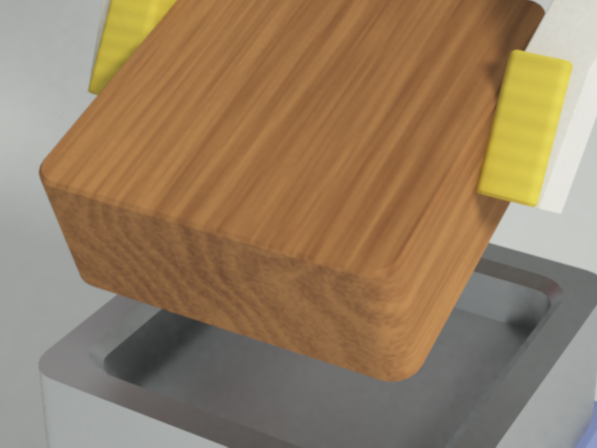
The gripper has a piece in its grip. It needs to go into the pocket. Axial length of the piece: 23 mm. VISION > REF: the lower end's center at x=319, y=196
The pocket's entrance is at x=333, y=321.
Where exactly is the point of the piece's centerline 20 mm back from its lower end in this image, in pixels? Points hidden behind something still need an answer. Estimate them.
x=297, y=101
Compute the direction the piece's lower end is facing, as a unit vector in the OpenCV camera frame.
[0.17, 0.71, 0.68]
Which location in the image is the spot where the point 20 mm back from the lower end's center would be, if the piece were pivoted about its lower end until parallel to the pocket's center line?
x=319, y=78
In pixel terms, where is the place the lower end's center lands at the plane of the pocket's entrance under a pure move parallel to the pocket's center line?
x=318, y=342
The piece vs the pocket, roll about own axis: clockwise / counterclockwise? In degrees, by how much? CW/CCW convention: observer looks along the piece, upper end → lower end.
Counterclockwise, 1°
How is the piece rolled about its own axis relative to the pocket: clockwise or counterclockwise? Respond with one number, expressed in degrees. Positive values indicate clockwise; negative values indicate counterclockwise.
-1
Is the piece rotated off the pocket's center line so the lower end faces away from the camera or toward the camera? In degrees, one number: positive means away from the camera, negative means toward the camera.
17
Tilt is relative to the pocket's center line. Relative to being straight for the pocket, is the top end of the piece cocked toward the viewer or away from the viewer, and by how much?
Toward the viewer, 17°
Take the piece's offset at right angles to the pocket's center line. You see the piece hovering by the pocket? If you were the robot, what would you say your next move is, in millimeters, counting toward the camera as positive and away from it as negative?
-6.1 mm
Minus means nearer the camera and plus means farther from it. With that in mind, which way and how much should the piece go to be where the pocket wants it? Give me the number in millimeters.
+6.1 mm
